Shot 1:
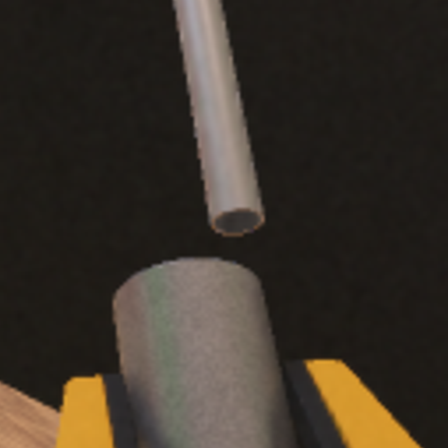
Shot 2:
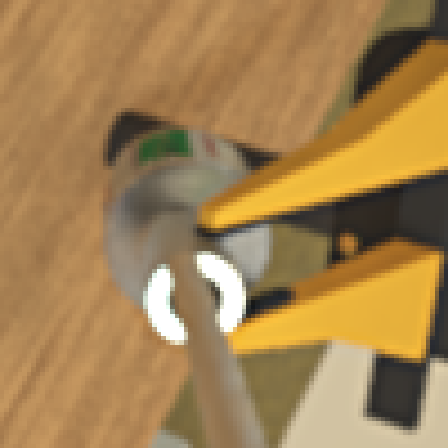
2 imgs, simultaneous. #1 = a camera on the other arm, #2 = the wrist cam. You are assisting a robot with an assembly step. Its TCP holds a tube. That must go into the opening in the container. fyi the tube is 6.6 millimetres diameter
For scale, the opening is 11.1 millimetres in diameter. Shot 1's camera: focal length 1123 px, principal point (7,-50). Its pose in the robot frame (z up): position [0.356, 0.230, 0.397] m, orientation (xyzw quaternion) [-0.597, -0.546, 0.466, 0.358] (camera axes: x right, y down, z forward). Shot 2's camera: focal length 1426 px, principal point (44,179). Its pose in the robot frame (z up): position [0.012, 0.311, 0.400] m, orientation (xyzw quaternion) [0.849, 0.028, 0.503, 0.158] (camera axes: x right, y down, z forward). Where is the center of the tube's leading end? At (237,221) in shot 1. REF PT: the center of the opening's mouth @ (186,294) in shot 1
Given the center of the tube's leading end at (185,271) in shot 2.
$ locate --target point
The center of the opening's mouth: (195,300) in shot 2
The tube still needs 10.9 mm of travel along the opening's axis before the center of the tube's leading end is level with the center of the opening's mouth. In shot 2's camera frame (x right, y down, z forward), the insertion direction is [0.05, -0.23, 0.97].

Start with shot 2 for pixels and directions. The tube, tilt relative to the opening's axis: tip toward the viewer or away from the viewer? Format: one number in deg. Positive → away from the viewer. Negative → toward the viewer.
1
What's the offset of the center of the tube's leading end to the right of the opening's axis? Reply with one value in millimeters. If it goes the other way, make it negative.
-1.0
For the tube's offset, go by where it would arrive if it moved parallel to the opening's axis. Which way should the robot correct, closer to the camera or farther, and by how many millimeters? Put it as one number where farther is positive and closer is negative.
+9.0 mm
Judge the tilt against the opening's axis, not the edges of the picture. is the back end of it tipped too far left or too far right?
right
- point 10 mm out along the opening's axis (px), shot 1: (173,218)
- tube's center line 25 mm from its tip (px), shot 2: (198,316)
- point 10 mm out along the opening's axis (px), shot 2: (198,318)
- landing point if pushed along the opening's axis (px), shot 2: (182,253)
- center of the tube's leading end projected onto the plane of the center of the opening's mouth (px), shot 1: (255,303)
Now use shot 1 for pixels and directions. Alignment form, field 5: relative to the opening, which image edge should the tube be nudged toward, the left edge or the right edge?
Left edge
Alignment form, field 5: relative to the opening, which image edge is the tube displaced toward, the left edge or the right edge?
Right edge
